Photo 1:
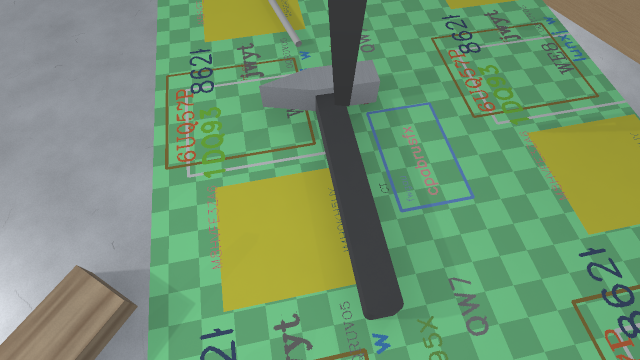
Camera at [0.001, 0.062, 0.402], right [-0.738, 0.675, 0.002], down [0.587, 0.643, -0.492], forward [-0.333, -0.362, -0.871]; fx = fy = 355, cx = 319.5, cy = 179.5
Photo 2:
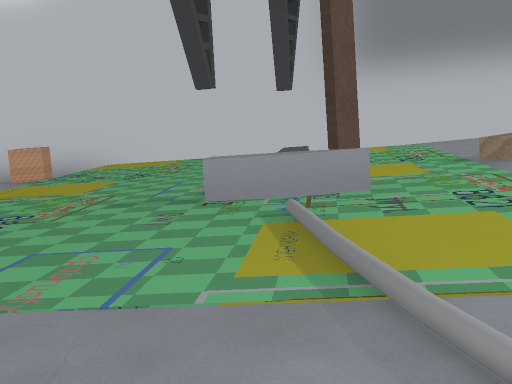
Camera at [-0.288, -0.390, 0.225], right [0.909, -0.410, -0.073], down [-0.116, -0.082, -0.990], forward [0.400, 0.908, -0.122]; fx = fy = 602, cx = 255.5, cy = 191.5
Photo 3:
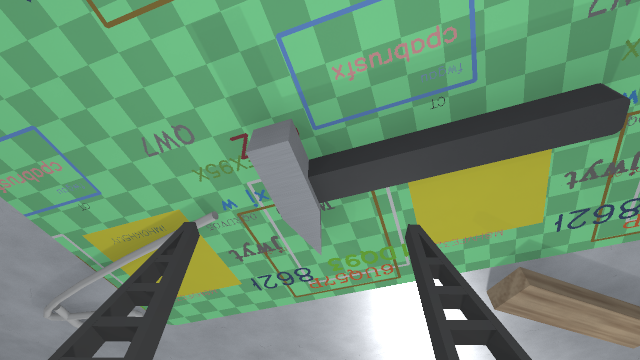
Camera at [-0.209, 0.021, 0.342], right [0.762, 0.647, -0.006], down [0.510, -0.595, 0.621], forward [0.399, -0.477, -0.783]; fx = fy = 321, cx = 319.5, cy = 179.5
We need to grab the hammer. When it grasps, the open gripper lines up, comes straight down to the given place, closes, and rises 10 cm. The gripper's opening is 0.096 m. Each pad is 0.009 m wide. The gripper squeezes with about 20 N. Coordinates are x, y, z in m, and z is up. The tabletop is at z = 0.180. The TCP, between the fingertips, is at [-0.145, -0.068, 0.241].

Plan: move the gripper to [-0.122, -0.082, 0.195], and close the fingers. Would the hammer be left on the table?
No.

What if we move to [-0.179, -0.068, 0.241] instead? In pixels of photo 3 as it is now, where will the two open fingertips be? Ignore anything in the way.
[124, 193] and [354, 195]

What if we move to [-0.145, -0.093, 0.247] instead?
[170, 266] and [369, 268]

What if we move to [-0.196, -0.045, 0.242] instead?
[98, 134] and [364, 137]

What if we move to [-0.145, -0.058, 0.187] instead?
[233, 151] and [400, 152]
